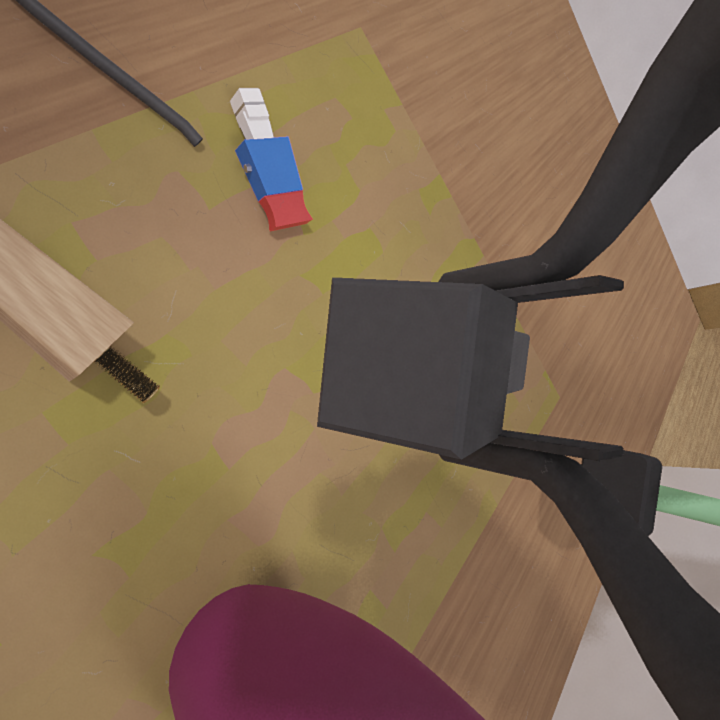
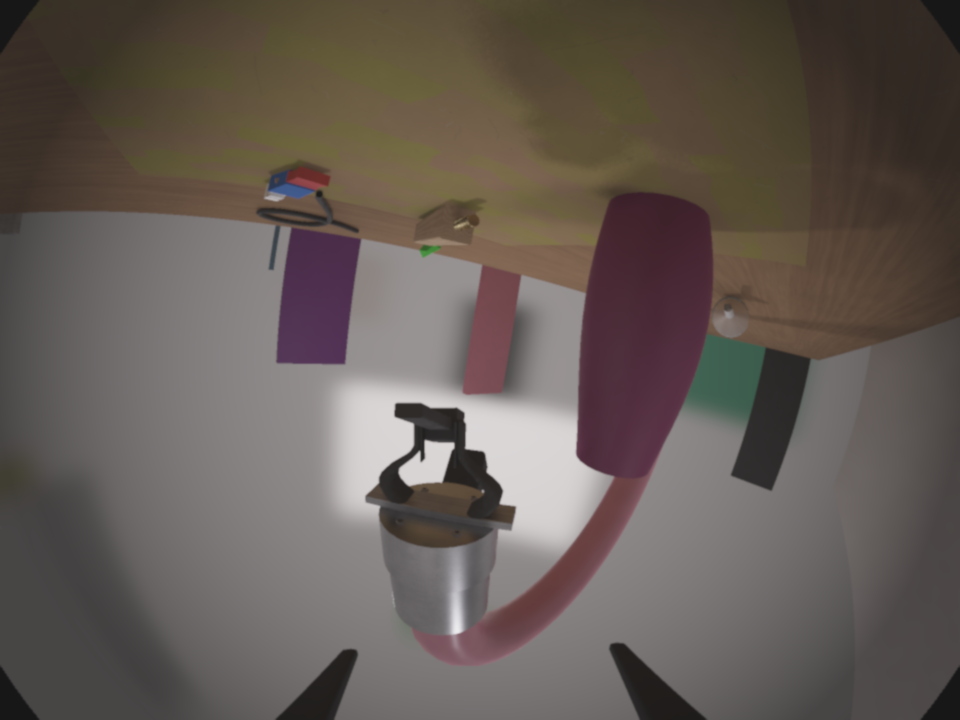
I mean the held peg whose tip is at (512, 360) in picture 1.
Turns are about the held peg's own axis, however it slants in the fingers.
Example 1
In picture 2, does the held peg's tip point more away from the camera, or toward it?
toward
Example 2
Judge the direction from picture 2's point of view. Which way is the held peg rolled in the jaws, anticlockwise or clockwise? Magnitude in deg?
anticlockwise, 7 degrees
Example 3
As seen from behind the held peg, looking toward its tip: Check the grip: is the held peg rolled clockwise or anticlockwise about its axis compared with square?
clockwise
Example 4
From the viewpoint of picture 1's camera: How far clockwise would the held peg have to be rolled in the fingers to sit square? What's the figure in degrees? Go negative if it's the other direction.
-7
